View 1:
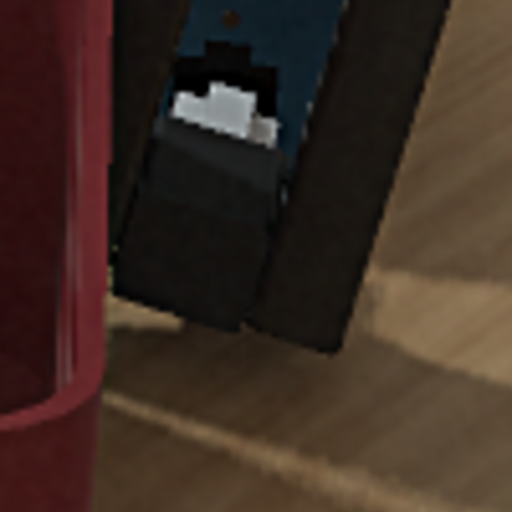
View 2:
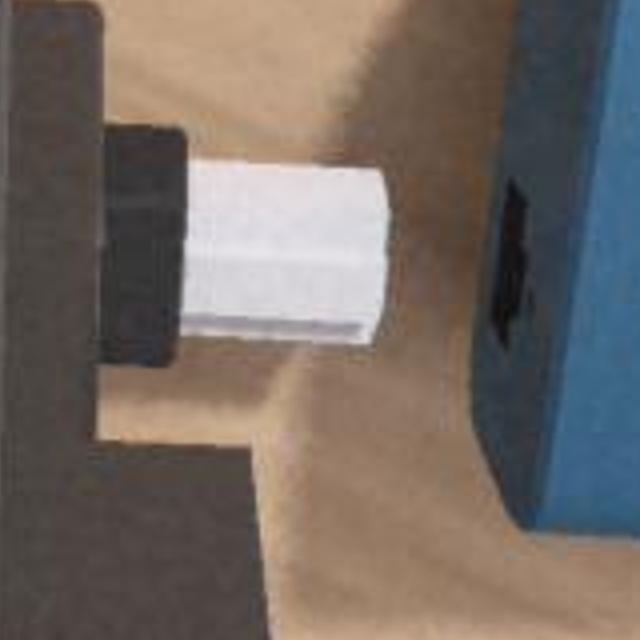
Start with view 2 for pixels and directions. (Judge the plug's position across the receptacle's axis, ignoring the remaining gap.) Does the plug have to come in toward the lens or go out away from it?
in
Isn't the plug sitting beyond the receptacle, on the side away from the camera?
Yes
